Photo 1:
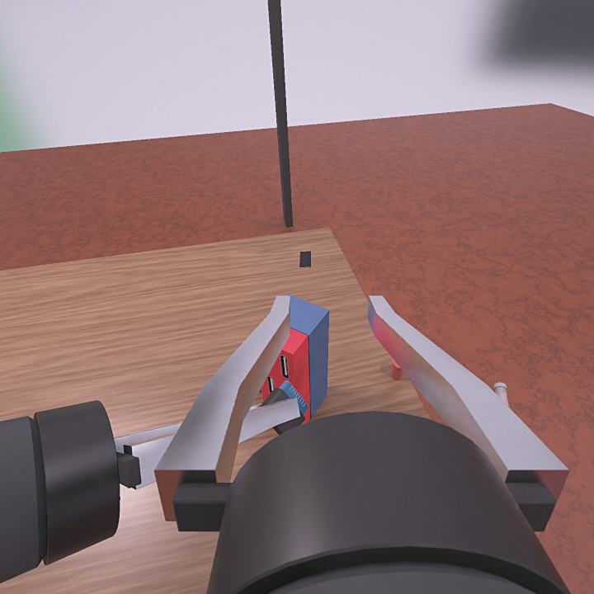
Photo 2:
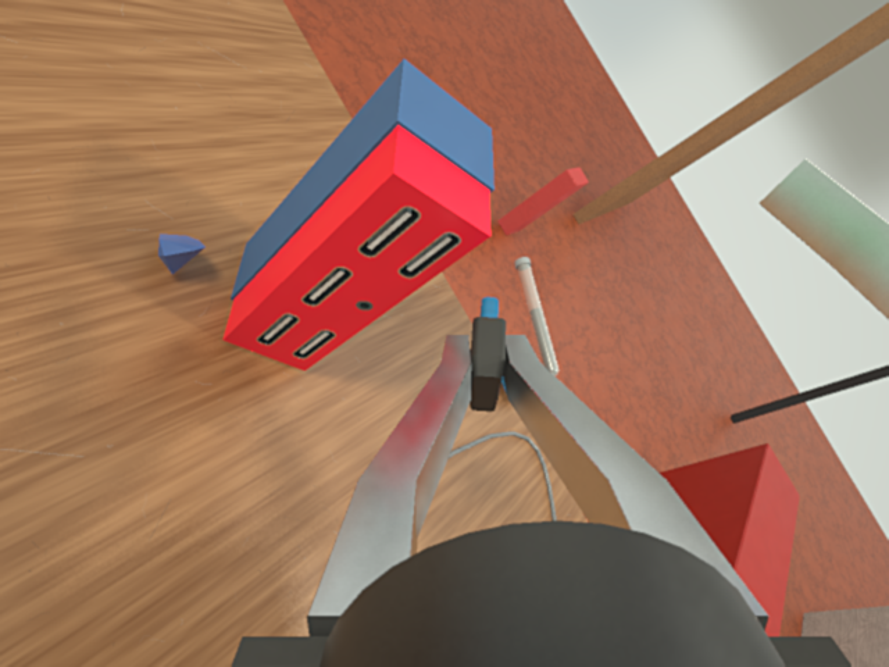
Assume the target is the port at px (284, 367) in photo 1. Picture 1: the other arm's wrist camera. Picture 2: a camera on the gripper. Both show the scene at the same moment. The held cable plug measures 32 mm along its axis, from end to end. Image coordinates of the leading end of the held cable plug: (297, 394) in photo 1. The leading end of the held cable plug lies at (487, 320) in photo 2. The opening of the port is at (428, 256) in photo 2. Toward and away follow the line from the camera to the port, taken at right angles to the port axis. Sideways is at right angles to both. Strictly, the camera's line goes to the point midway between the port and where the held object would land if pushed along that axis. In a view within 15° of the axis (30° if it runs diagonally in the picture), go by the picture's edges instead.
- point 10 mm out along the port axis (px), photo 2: (427, 276)
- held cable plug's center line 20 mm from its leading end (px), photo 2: (485, 365)
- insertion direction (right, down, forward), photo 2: [0.02, -0.84, 0.55]
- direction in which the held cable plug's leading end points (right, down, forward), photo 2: [0.08, -0.83, 0.55]
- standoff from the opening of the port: 20 mm
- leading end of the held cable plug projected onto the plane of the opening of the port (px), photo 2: (486, 279)
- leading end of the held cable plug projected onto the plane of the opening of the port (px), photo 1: (309, 376)
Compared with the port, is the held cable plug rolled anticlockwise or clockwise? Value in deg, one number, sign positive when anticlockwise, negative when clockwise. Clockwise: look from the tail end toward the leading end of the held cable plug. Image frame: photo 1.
41
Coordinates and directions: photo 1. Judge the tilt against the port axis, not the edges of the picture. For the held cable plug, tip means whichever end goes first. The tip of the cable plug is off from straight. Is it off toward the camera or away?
toward
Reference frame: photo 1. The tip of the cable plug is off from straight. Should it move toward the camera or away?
away
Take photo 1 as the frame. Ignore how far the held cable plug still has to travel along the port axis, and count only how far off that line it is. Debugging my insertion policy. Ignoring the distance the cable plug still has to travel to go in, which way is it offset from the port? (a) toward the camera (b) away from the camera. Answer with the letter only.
a
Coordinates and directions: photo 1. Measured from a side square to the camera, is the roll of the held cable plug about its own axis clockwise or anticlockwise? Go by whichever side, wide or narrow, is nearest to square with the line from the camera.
clockwise
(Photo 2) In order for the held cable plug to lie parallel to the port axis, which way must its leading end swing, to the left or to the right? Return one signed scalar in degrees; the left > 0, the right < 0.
3
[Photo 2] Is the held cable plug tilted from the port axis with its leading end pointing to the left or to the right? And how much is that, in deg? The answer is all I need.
right, 3°
